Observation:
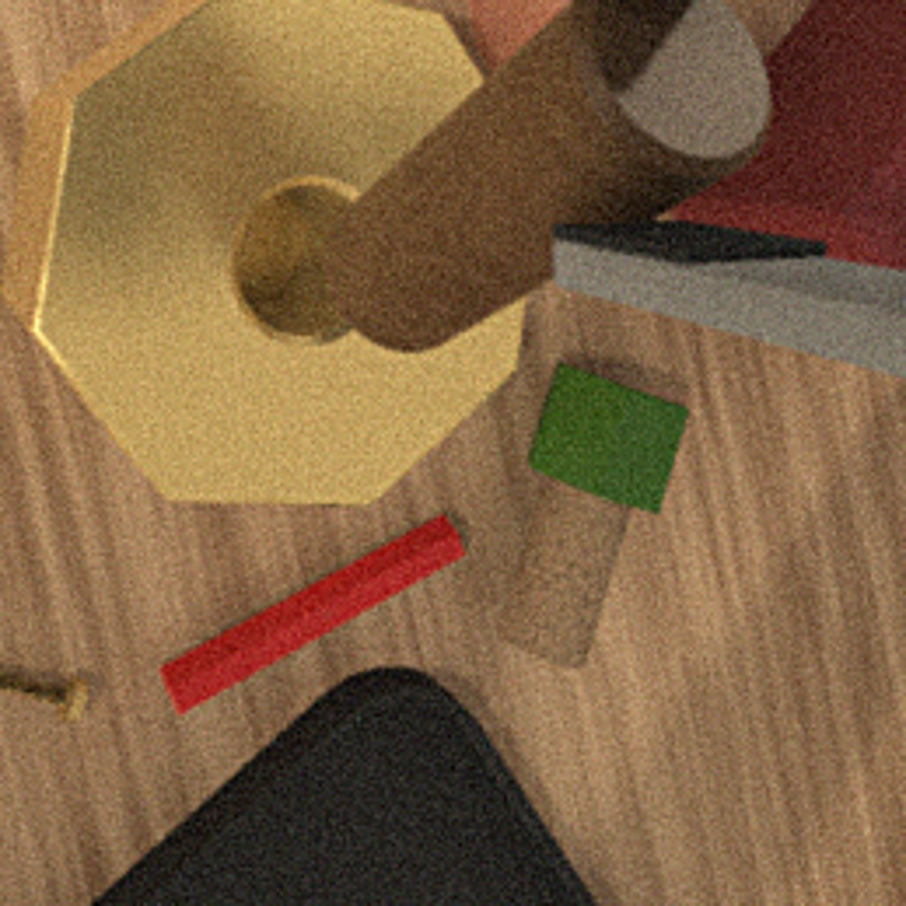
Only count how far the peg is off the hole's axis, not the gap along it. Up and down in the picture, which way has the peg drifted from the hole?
Up
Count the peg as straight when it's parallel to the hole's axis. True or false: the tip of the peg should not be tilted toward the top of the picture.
False
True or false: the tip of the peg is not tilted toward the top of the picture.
True
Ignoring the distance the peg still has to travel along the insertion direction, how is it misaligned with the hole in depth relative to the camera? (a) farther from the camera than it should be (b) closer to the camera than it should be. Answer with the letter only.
a
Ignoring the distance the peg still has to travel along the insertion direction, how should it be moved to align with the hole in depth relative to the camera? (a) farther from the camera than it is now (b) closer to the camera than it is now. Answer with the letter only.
b
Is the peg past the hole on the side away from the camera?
Yes
